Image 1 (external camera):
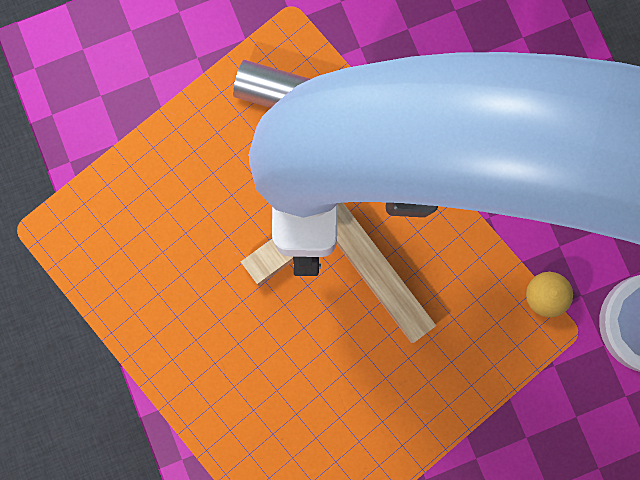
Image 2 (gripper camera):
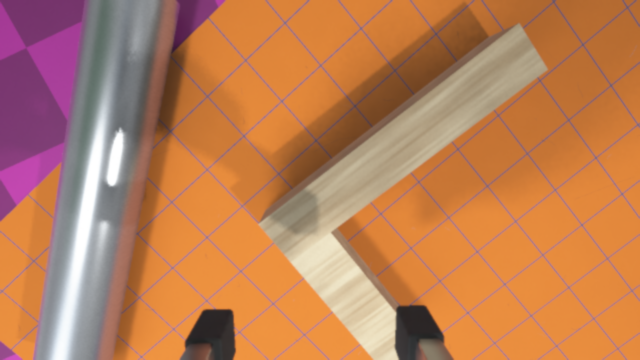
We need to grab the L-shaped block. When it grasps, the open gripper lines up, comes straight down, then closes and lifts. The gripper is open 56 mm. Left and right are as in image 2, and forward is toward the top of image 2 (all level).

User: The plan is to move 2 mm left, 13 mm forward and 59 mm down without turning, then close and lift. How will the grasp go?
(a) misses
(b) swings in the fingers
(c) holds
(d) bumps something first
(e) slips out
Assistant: c
